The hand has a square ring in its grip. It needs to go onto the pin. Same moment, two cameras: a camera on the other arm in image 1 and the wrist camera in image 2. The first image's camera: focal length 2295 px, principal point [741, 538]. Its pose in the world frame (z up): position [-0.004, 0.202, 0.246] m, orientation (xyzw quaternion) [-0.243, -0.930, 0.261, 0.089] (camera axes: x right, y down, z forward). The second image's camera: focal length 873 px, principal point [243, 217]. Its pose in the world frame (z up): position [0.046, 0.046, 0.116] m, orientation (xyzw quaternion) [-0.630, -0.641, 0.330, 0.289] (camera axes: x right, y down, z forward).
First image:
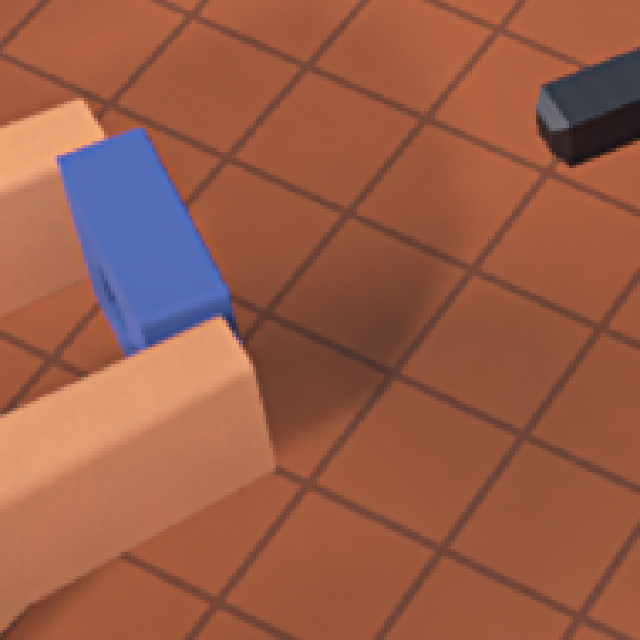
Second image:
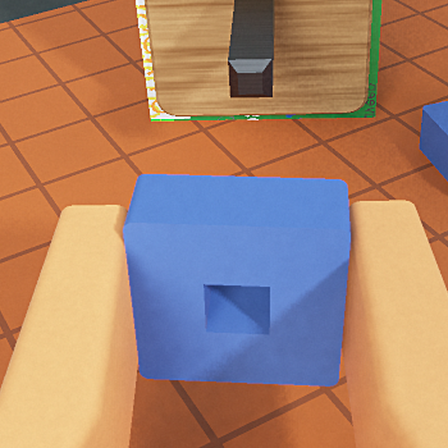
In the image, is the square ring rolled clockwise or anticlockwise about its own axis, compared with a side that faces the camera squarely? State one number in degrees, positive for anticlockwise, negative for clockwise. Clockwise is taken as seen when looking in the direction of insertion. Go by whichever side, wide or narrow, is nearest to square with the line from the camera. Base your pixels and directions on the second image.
+5
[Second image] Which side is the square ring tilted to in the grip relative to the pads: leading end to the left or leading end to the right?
Right
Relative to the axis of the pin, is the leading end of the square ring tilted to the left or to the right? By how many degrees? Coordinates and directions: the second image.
1° right
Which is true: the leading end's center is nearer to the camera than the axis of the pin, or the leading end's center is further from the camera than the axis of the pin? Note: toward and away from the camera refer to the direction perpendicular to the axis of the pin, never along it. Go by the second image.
Further
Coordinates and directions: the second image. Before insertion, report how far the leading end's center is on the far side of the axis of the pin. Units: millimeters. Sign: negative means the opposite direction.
+1
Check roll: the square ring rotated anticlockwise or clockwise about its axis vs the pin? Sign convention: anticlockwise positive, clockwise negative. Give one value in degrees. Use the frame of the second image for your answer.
-2
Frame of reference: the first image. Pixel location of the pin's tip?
[544, 131]
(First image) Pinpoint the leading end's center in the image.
[201, 276]
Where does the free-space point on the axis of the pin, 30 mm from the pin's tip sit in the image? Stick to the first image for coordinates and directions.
[304, 226]
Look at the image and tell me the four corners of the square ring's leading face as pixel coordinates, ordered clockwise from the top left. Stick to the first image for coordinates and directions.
[141, 121], [230, 291], [258, 425], [174, 264]
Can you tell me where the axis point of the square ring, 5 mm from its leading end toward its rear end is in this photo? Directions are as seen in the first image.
[157, 292]
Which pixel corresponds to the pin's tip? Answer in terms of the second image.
[250, 83]
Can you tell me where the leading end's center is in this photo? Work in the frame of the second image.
[242, 256]
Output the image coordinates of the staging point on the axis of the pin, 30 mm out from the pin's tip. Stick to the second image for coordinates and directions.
[243, 191]
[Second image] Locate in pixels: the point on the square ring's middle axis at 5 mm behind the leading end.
[239, 282]
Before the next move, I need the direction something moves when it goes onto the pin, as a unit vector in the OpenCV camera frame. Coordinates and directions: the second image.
[0.04, -0.62, 0.79]
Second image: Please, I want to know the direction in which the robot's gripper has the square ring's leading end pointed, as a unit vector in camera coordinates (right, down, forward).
[0.06, -0.60, 0.79]
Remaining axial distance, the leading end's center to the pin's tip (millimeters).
43 mm
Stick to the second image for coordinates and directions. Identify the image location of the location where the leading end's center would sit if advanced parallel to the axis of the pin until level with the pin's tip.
[252, 88]
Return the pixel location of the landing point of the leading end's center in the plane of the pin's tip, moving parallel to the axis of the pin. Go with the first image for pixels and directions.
[546, 139]
